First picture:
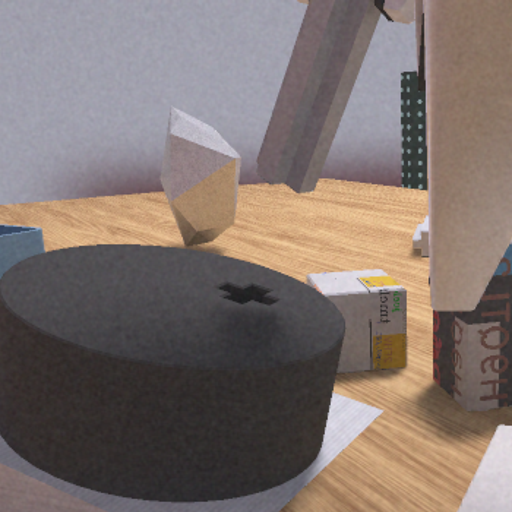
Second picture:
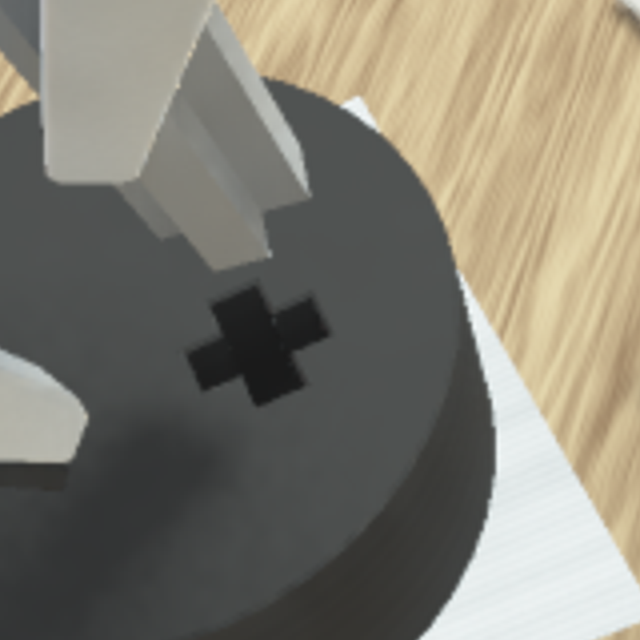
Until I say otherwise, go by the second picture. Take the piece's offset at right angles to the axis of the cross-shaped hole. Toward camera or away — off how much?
3 mm toward the camera.
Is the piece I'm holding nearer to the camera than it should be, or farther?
It's nearer than it should be.
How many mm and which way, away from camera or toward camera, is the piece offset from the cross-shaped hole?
3 mm toward the camera.
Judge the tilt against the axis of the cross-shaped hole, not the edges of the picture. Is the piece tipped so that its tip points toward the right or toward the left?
Its tip points toward the right.
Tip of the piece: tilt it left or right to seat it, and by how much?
Left by 6°
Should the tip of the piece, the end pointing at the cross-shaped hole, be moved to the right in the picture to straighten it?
No
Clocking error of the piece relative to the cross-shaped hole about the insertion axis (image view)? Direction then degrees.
CW 14 deg
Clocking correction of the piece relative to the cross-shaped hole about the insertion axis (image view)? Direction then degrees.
CCW 14 deg
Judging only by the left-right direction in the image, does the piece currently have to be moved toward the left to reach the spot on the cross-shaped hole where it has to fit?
Yes
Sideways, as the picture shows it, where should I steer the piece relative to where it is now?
Further left
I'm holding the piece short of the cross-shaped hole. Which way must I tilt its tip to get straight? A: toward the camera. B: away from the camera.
A
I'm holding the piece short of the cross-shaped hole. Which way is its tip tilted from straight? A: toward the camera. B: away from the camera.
B
